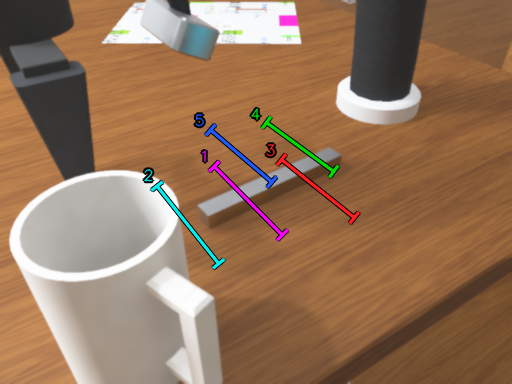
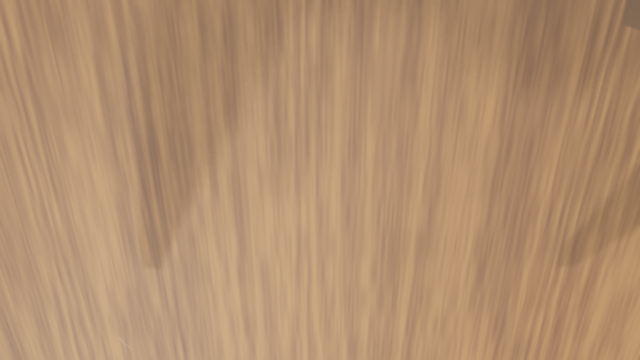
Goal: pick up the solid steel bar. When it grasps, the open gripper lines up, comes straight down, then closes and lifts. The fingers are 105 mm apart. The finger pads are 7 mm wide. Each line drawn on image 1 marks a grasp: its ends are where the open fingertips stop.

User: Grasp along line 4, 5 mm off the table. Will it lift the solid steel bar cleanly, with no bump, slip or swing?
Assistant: No
